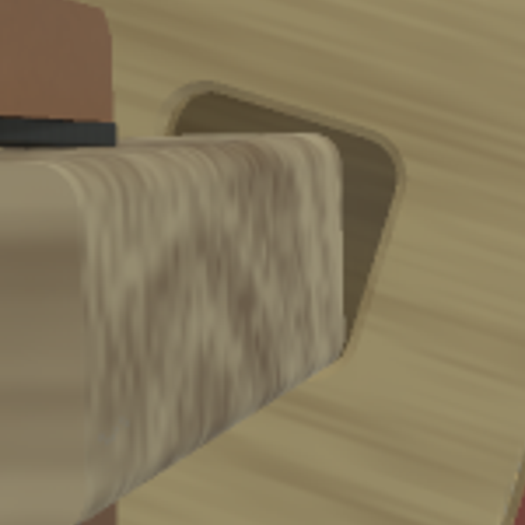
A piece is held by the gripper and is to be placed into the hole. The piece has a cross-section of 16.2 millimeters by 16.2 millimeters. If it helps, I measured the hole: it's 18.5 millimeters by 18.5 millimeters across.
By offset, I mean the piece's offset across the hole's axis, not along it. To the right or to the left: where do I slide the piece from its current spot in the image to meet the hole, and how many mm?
To the left, 1.9 mm
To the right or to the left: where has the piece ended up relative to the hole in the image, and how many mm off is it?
To the right, 1.9 mm
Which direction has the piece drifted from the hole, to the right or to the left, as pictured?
It has drifted to the right.
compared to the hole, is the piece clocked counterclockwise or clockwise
counterclockwise
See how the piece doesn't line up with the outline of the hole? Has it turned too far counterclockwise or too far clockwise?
counterclockwise
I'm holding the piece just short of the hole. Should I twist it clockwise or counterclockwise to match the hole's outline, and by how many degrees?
Clockwise, 18 degrees.
